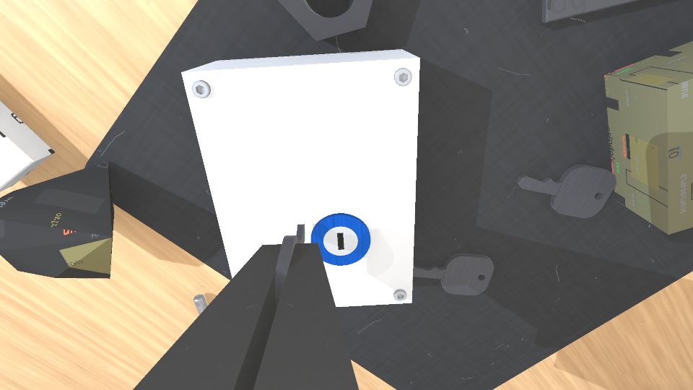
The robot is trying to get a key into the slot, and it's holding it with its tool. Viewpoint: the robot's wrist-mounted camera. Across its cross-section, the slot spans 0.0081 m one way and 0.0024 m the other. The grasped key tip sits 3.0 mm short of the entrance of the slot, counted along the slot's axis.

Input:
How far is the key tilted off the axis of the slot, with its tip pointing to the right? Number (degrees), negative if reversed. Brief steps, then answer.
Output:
Tip at (301, 226)
10 mm back along its center line: (299, 241)
If it were straight, that would be at (299, 241)
The difference has a component of 0.0 px to the right
At about 2.82 px/mm, that's 0.0 / 2.82 = 0.0 mm
Its back end leans asin(0.0 / 10) = 0° that way
So: 0

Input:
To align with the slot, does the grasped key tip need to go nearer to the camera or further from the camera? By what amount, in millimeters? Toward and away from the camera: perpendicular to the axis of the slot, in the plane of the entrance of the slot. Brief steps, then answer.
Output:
Tip at (301, 226), slot at (340, 241)
Gap along the axis ≈ 3.0 mm
Pushed straight in, it lands at (302, 222)
Its miss has a component of 15.4 px nearer to the camera
Scale that way ≈ 2.16 px/mm
Offset = 15.4 / 2.16 = 7.1 mm
So: 7.1 mm further
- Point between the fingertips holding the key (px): (293, 266)
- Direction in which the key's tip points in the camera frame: [-0.02, -0.44, 0.90]
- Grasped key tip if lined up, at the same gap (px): (340, 245)
